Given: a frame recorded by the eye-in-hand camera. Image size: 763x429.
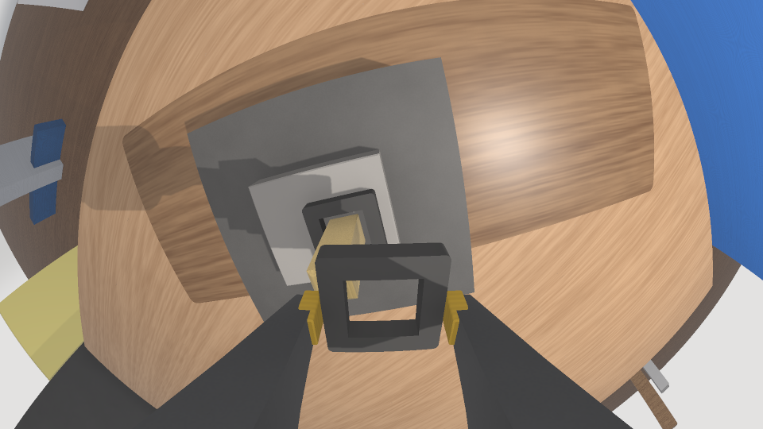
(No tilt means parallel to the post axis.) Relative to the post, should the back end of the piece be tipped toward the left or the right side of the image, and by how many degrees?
Toward the left side, 2 degrees

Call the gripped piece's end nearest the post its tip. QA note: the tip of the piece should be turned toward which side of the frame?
Right

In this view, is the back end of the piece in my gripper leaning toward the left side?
No

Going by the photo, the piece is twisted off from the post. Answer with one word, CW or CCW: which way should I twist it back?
CCW

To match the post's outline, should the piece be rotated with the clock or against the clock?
against

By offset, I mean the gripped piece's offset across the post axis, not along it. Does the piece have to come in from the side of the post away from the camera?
No

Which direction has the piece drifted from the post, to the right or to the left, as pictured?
It has drifted to the right.

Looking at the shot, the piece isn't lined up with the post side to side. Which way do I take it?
Left

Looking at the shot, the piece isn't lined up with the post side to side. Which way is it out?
Right
